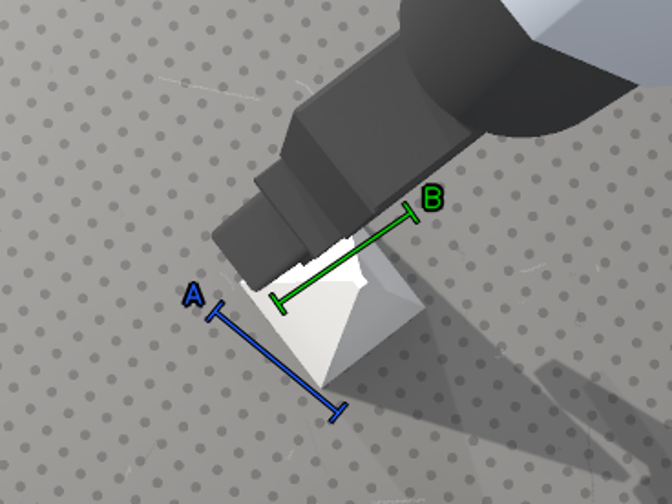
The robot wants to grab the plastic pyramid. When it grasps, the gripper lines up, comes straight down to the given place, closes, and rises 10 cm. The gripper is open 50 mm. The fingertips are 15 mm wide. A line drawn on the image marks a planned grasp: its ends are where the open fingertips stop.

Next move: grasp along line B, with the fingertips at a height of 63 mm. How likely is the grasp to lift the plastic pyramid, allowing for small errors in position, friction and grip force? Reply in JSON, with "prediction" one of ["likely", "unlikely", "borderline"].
{"prediction": "likely"}
